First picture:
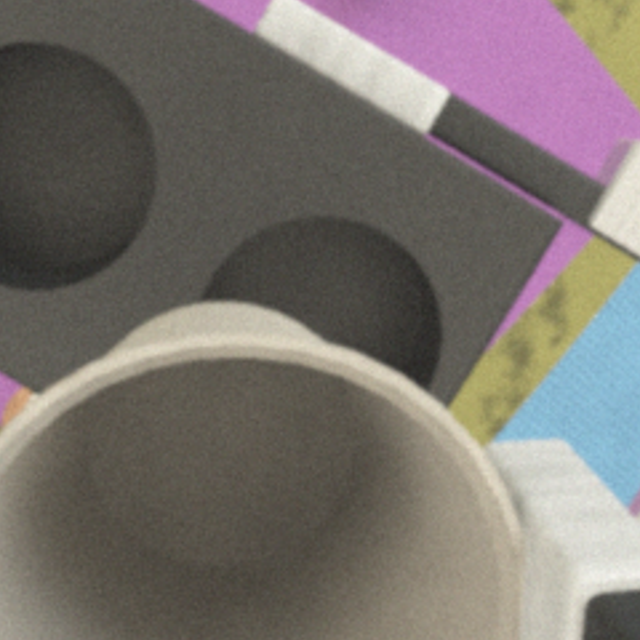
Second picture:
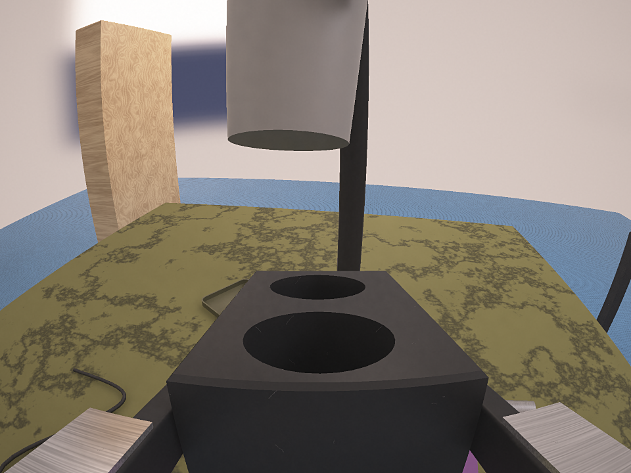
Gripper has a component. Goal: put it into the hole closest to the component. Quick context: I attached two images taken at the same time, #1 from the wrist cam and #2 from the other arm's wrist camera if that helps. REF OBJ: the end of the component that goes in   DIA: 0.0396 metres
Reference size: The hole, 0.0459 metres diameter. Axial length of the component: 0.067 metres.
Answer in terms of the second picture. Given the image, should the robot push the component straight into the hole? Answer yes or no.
No. Tilt the component's back end 2° to the left, pivoting on its tip. Shift the component 9.4 mm to the right and 14.8 mm nearer to the camera. Then slide it straight in.
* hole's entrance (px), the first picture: [318, 339]
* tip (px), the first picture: [220, 440]
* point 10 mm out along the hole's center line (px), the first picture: [322, 351]
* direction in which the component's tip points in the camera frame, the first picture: [0.05, 0.04, 1.00]
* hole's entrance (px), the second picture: [319, 336]
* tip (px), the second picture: [288, 142]
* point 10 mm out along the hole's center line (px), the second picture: [319, 305]
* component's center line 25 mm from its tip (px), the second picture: [292, 71]
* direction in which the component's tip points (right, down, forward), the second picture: [-0.04, 0.99, 0.11]
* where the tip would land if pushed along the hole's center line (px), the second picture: [289, 319]
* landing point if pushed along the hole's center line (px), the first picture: [223, 345]
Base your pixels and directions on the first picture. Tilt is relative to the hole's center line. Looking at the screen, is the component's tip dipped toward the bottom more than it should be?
Yes
